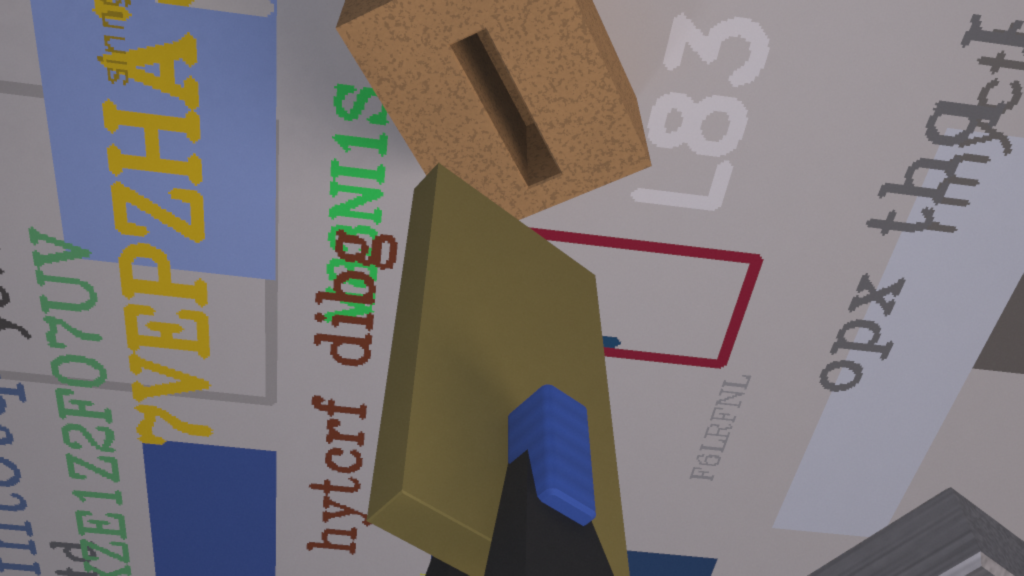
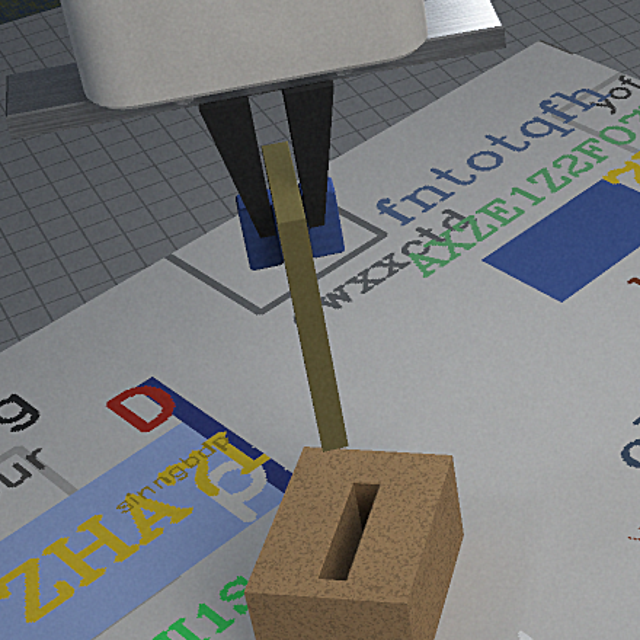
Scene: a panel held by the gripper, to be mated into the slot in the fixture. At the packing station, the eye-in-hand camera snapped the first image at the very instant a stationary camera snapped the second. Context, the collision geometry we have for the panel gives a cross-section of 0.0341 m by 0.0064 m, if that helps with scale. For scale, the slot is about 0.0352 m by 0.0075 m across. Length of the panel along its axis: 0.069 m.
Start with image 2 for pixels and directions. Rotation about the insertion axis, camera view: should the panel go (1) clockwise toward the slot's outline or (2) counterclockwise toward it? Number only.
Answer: 1

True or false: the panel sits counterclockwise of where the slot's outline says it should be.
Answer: True.

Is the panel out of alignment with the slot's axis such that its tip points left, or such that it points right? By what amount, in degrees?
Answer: 0°

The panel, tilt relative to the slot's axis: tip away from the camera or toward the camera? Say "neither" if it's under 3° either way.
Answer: neither
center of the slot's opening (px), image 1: (507, 112)
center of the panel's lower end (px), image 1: (507, 232)
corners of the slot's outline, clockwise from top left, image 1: (449, 46), (484, 29), (560, 174), (527, 187)
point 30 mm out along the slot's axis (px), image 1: (507, 190)
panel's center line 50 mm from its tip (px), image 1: (506, 450)
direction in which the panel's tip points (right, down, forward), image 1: [0.00, -0.59, 0.80]
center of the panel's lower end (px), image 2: (326, 405)
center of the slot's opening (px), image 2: (349, 529)
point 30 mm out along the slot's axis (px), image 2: (333, 446)
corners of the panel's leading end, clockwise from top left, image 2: (305, 367), (329, 361), (348, 446), (322, 452)
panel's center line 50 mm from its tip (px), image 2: (295, 247)
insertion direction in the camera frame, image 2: [0.05, 0.83, 0.56]
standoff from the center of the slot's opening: 44 mm
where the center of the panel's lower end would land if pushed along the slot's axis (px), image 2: (350, 528)
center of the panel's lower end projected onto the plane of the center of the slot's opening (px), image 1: (507, 111)
